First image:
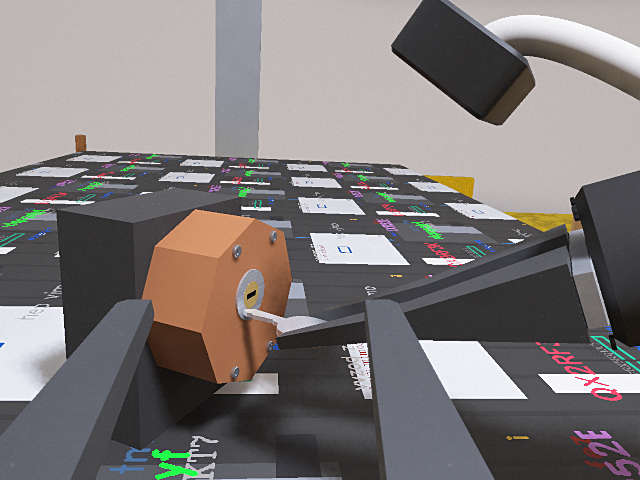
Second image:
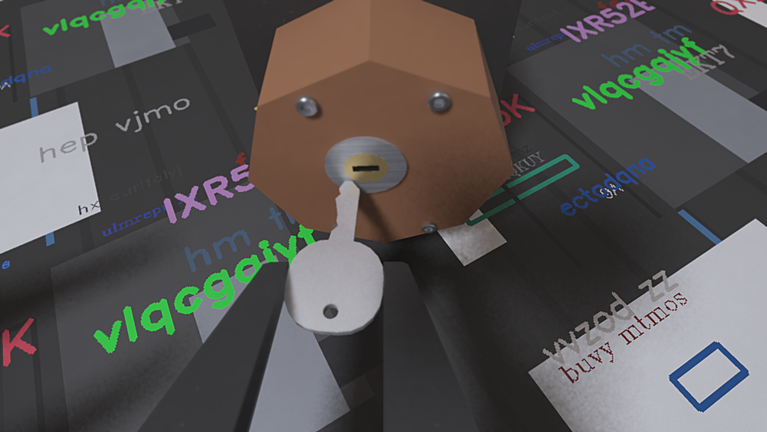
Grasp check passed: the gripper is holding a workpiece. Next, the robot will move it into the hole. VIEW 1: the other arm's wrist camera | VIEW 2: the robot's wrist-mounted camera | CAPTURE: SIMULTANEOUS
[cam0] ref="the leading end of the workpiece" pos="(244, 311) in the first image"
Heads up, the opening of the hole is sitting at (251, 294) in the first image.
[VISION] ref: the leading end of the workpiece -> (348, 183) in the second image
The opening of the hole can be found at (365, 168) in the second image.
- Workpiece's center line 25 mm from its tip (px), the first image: (290, 325)
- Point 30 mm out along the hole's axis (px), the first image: (308, 307)
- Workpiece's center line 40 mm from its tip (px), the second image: (332, 307)
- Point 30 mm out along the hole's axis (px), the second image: (363, 258)
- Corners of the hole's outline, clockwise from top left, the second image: (351, 165), (379, 165), (379, 170), (352, 171)
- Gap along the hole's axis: 0.3 mm
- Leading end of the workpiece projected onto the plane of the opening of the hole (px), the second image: (348, 182)
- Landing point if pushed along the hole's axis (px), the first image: (244, 311)

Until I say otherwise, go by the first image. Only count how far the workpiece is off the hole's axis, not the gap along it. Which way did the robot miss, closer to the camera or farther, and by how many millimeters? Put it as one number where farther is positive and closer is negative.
-2.7 mm

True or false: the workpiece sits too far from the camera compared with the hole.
False

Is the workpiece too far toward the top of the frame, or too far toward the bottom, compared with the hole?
Too far toward the bottom

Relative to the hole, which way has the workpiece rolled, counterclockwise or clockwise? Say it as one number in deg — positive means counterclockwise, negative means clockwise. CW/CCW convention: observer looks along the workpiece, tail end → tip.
-3

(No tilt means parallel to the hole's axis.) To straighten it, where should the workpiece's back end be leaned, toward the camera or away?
It should be leaned away from the camera.

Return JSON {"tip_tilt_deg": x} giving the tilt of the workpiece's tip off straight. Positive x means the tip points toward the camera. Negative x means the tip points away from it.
{"tip_tilt_deg": -3}

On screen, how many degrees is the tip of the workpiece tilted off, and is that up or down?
3°, up
